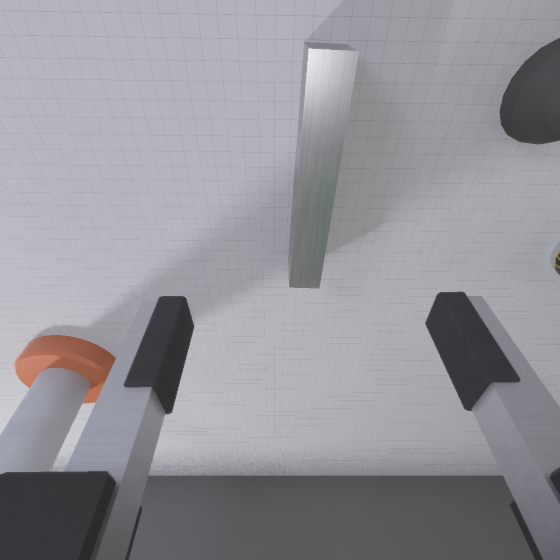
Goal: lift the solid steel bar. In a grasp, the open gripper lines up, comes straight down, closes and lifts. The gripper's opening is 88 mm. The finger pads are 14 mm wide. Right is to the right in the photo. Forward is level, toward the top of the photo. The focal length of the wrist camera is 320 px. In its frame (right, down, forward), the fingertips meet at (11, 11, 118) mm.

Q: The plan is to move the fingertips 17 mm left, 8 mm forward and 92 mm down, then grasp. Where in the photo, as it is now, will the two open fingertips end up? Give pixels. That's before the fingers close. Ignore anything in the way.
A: (191, 184) and (345, 181)

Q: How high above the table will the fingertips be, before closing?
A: 16 mm

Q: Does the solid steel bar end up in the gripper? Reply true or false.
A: true

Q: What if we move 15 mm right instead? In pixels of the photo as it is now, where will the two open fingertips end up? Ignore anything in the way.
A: (231, 312) and (470, 308)

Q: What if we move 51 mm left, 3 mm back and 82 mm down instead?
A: (130, 211) and (285, 208)

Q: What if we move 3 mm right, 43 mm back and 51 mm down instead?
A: (227, 300) and (380, 297)

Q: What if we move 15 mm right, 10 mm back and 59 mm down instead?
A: (244, 243) and (411, 240)
